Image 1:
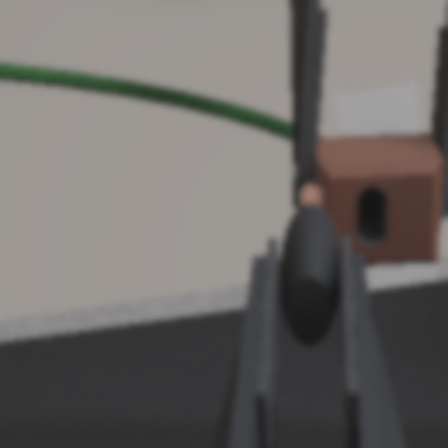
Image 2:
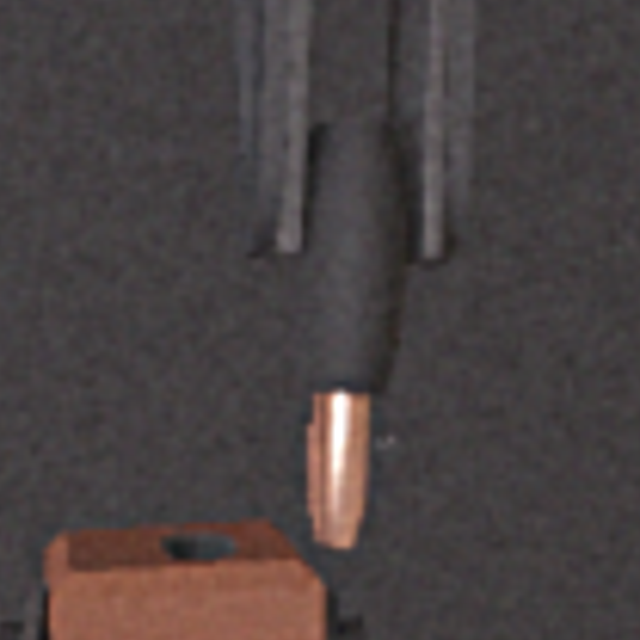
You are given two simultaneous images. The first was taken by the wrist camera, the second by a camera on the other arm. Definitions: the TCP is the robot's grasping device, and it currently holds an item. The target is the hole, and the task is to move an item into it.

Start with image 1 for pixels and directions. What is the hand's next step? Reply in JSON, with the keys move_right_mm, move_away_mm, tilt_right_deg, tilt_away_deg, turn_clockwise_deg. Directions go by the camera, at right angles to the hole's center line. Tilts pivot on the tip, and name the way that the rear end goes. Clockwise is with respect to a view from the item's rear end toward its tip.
{"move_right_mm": 9.8, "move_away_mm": 6.2, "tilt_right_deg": 6, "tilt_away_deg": -4, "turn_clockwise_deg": -1}
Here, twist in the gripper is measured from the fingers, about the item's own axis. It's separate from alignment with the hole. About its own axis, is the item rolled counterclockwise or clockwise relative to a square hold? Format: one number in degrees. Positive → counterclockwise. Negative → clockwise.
-2
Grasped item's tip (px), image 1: (311, 200)
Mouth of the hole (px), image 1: (372, 216)
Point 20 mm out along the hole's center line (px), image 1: (388, 268)
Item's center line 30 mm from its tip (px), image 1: (309, 297)
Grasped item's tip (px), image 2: (334, 542)
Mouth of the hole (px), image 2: (198, 545)
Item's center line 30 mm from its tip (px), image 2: (350, 177)
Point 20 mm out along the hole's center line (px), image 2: (188, 307)
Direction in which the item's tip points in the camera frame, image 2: [-0.04, 0.98, 0.18]
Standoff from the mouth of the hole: 0.5 mm
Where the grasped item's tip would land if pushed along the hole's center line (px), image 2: (334, 547)
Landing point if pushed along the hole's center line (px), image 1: (311, 199)
